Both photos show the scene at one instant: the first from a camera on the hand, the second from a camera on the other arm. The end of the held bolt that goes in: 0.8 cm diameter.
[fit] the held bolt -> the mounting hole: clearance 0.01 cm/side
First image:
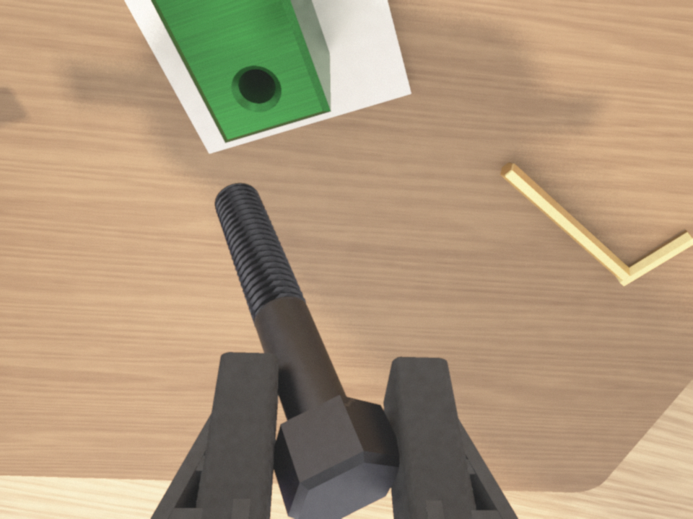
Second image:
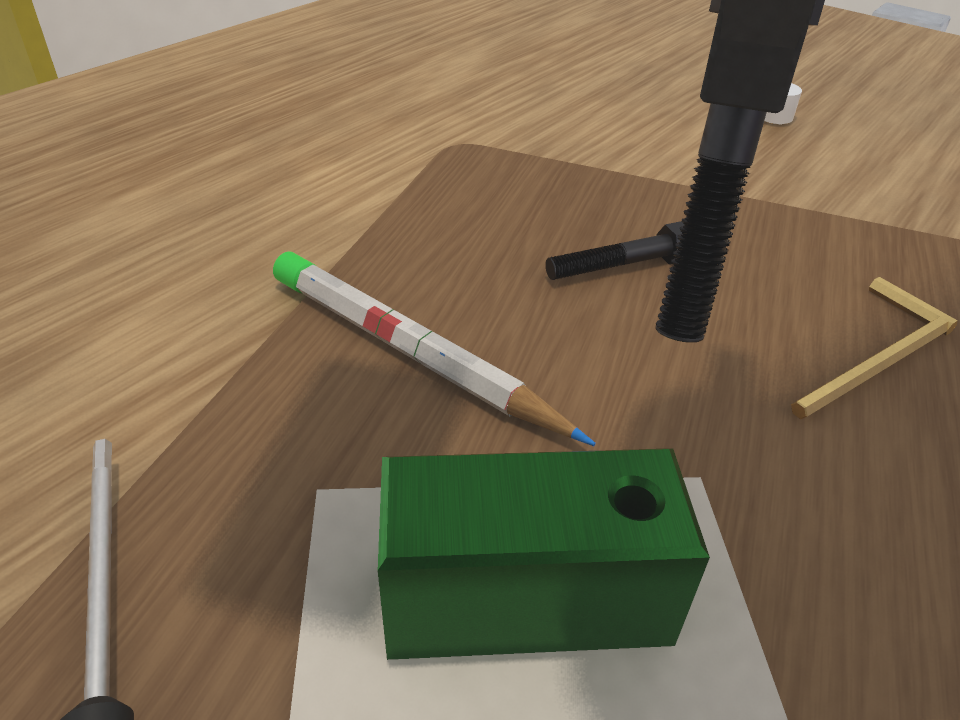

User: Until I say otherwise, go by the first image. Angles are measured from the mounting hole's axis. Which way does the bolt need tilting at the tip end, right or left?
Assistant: Right
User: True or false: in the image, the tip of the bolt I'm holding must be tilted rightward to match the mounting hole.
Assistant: True
